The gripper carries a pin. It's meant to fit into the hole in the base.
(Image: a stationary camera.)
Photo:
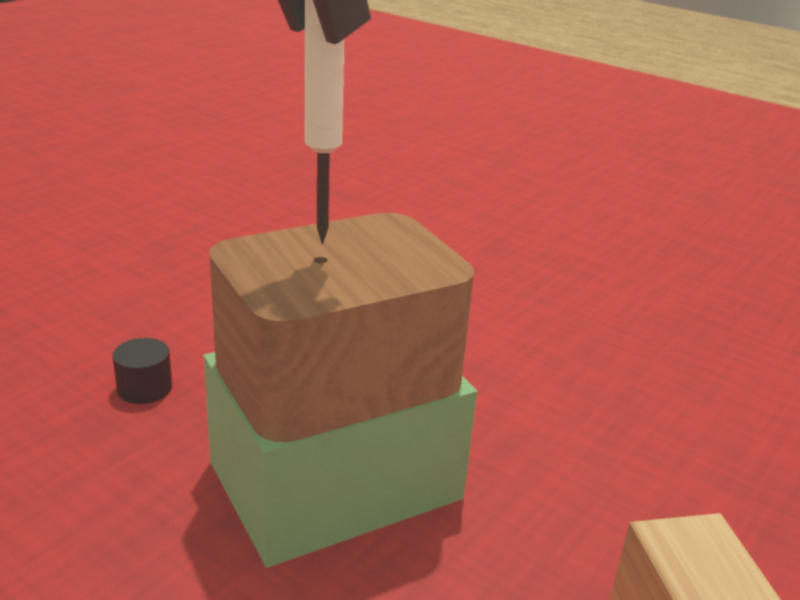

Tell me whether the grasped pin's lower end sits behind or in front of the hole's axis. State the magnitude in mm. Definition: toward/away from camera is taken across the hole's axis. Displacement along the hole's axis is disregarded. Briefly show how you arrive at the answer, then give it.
Tip at (322, 243), hole at (320, 260)
Gap along the axis ≈ 4.0 mm
Pushed straight in, it lands at (322, 255)
Its miss has a component of 4.2 px away from the viewer
Scale that way ≈ 1.57 px/mm
Offset = 4.2 / 1.57 = 2.7 mm
=> Behind, 2.7 mm
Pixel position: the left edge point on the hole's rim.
(313, 259)
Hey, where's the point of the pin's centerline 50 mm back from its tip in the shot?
(324, 75)
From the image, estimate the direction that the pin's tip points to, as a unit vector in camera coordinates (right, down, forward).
[-0.05, 0.87, 0.50]
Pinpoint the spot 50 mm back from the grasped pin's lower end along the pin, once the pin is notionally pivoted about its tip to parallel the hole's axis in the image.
(325, 75)
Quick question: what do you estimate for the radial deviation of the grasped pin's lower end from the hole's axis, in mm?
2.7 mm
